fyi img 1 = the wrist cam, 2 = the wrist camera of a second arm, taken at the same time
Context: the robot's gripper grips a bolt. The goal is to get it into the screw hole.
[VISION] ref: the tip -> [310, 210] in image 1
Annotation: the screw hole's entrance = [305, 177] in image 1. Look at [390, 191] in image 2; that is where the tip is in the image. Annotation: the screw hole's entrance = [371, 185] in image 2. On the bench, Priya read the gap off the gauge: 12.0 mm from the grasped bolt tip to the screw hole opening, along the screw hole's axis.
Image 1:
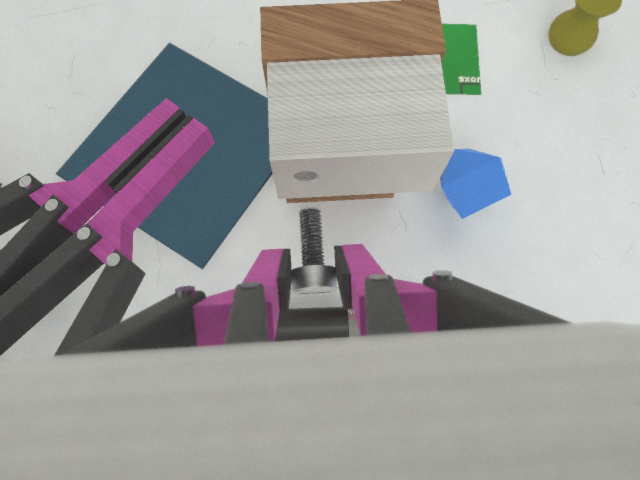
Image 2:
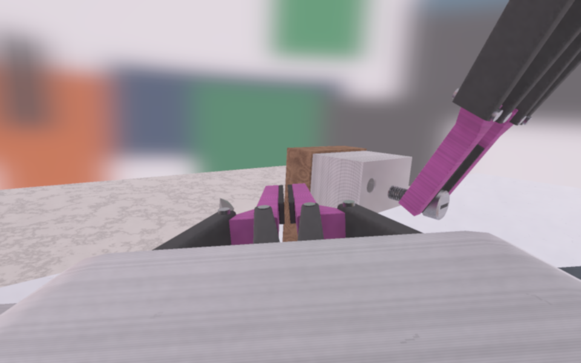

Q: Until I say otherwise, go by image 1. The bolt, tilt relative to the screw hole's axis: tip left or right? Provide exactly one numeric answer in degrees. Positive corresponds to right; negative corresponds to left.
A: 0
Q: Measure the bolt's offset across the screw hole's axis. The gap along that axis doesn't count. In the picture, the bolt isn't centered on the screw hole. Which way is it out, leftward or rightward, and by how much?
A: Rightward, 0.9 mm
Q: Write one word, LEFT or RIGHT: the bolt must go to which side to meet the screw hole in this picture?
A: LEFT
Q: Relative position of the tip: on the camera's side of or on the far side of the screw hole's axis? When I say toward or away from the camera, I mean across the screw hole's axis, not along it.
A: Far side
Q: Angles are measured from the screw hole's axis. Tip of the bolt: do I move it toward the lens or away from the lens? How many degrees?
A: Away from the lens, 2°
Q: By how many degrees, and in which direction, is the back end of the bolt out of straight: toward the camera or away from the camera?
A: 2°, away from the camera
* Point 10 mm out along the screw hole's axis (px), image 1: [307, 203]
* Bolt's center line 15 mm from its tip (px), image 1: [312, 252]
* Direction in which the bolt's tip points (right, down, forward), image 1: [-0.06, -0.97, 0.25]
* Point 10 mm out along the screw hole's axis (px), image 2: [387, 189]
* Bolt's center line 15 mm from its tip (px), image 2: [416, 198]
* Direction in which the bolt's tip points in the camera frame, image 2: [-0.70, -0.22, 0.68]
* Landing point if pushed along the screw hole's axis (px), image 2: [372, 187]
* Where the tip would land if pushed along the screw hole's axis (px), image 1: [308, 178]
